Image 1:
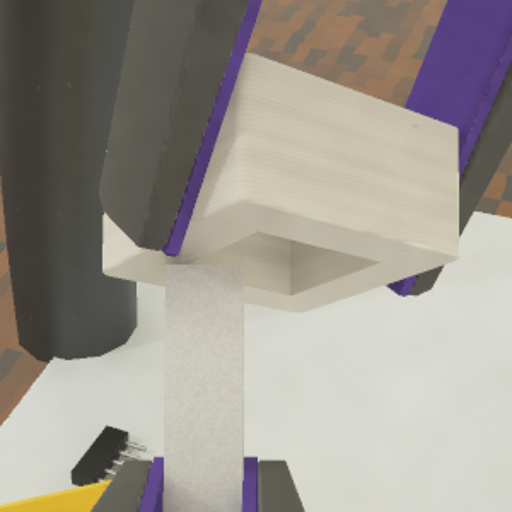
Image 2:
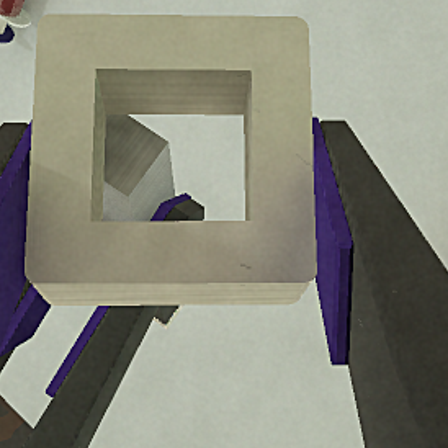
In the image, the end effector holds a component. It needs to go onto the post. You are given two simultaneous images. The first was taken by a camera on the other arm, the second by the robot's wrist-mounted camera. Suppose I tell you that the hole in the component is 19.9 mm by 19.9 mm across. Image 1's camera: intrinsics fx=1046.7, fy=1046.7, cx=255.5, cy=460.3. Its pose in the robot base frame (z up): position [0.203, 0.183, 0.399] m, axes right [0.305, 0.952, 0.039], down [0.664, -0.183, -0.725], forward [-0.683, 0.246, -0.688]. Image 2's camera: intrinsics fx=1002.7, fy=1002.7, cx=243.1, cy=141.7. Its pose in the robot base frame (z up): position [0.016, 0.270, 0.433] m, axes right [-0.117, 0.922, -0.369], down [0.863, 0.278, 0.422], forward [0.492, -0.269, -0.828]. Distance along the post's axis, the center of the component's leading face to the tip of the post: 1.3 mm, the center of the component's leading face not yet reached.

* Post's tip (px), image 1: (206, 275)
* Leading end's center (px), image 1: (275, 266)
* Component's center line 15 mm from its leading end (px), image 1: (276, 159)
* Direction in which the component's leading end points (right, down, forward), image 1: [-0.01, 0.99, -0.12]
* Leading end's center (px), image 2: (174, 181)
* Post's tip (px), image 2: (120, 150)
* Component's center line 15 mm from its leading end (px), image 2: (173, 149)
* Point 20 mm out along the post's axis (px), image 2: (107, 104)
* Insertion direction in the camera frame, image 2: [-0.03, 0.30, 0.95]
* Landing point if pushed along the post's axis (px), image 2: (174, 183)
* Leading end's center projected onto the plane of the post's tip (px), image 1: (275, 276)

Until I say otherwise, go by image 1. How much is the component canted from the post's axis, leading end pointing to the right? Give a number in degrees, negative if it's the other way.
-1

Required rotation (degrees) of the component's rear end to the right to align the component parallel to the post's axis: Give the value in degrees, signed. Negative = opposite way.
-1

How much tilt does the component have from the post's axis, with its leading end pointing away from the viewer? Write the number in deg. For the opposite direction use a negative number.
-1

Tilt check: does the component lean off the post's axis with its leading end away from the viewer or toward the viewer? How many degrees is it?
Toward, 1°

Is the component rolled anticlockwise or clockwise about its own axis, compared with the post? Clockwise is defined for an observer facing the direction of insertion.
Anticlockwise

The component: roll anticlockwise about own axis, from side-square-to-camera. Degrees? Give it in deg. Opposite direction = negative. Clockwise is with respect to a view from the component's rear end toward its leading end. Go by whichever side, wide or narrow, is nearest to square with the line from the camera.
+36

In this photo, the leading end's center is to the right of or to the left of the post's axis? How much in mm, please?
Right, 9 mm

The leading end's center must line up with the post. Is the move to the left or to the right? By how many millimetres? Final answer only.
Left, 9 mm
